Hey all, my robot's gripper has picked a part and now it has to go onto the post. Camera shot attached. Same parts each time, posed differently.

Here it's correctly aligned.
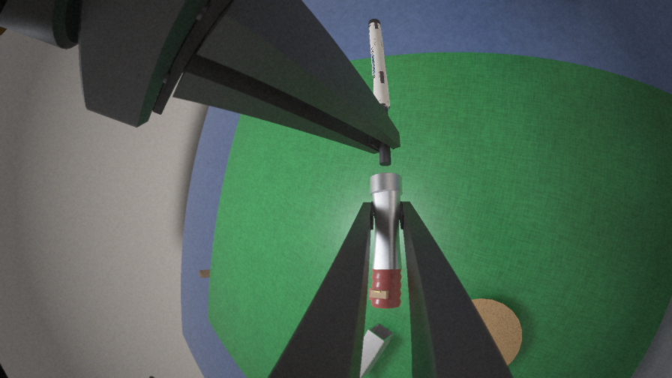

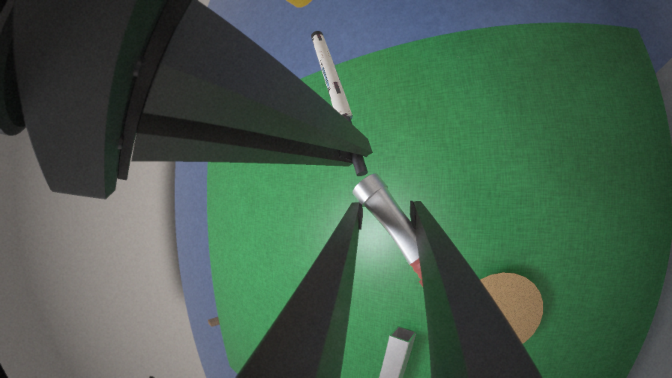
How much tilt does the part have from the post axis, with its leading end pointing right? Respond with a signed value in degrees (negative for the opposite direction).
-21
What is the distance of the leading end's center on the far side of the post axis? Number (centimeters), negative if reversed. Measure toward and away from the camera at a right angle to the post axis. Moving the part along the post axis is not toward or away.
0.26
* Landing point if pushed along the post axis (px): (362, 175)
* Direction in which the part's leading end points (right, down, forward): [-0.56, -0.75, 0.35]

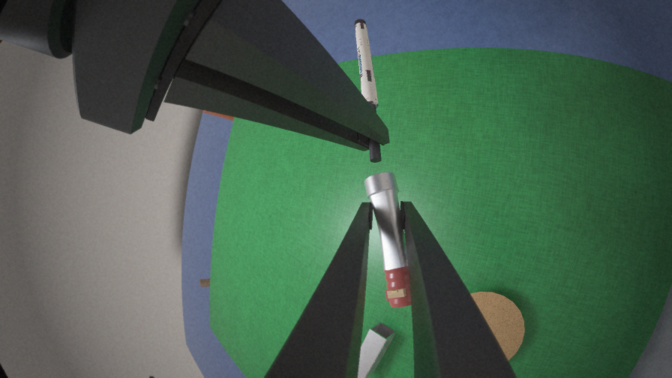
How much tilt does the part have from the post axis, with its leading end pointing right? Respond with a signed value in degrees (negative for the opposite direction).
-8
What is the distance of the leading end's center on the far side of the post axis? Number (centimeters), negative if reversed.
0.00
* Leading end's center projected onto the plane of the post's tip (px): (378, 160)
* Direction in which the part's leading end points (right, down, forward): [-0.16, -0.93, 0.33]

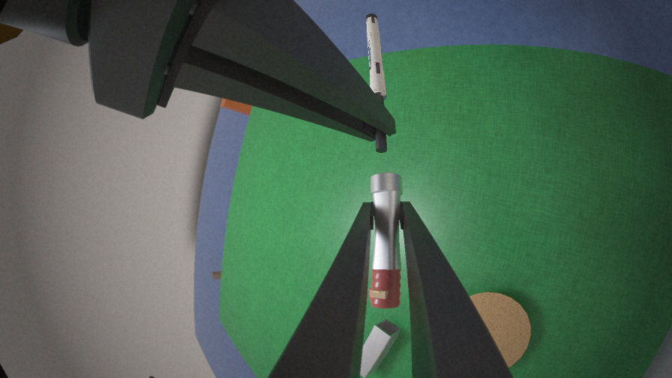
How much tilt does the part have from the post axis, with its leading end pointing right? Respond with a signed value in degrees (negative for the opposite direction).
0
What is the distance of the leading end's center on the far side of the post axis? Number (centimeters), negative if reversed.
0.18
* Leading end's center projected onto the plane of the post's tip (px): (385, 151)
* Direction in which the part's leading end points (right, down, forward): [0.03, -0.96, 0.28]

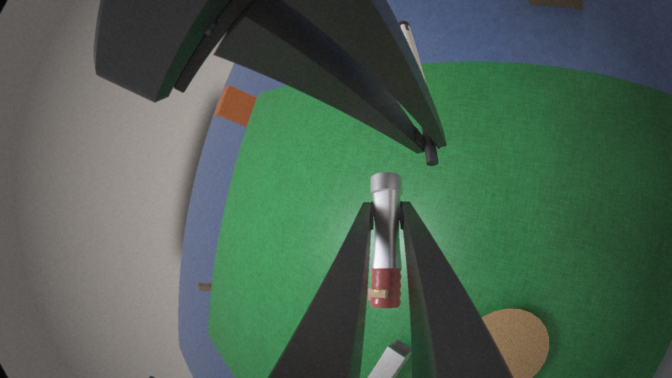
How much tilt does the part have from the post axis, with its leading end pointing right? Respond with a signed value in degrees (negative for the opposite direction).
1
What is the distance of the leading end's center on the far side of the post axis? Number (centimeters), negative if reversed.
0.71
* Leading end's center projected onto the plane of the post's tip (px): (385, 172)
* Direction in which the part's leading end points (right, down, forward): [0.04, -0.94, 0.34]

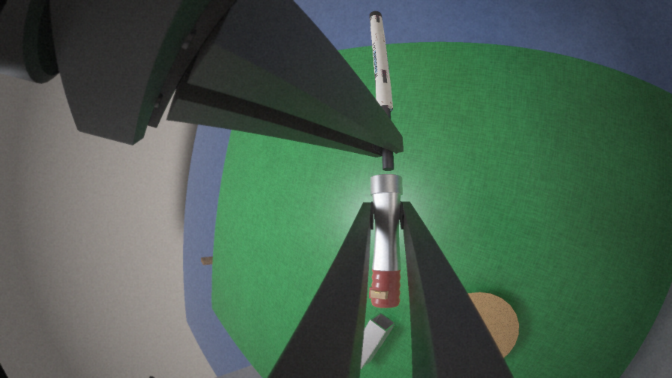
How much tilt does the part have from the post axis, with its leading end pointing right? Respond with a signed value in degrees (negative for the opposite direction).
0
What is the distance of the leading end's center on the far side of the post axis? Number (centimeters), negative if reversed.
-0.19
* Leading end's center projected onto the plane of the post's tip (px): (385, 168)
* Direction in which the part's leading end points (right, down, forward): [0.01, -0.98, 0.19]
